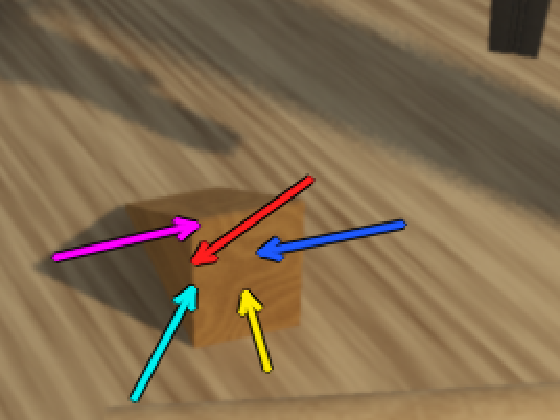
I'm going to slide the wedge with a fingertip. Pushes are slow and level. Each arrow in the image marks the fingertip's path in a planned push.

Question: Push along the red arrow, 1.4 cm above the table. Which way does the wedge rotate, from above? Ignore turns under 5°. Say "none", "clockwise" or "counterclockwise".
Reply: counterclockwise
